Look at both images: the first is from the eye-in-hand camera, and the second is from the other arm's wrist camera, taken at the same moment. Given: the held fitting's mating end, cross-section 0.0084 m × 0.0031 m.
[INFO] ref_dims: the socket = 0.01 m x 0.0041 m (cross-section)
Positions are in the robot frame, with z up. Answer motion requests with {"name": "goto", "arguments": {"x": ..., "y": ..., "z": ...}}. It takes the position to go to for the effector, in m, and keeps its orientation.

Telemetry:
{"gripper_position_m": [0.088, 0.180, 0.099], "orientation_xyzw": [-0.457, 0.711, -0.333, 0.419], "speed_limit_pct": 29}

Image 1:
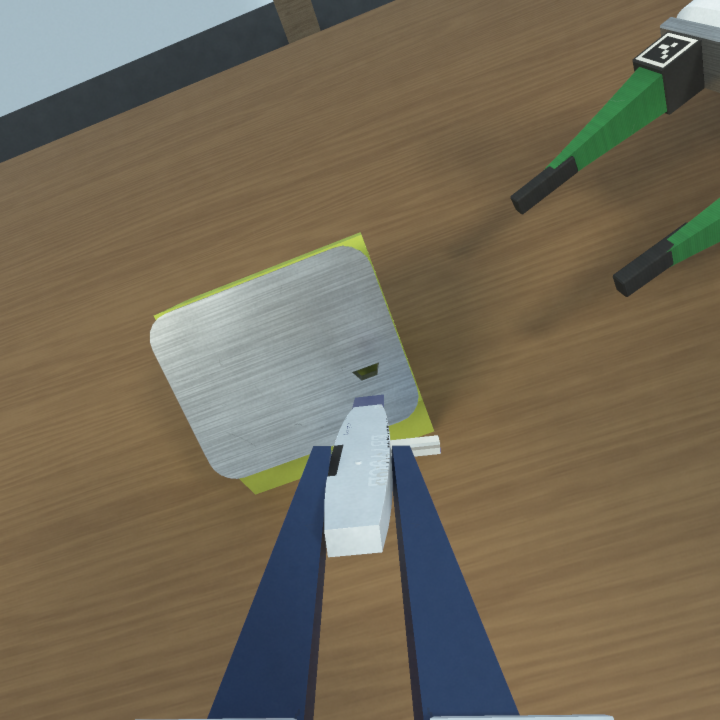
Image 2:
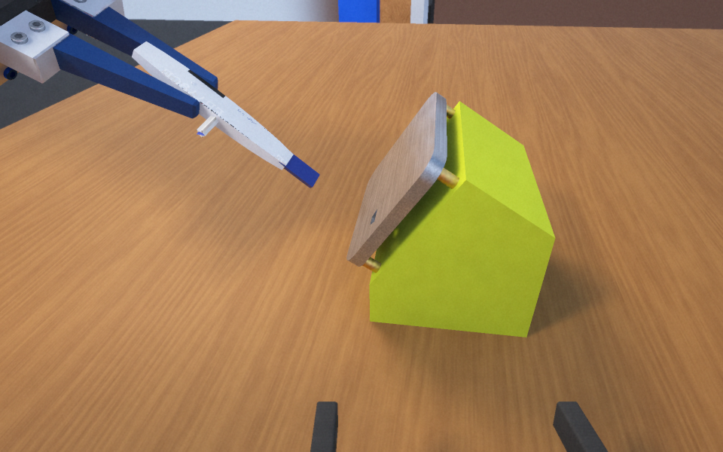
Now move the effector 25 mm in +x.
{"name": "goto", "arguments": {"x": 0.113, "y": 0.180, "z": 0.099}}
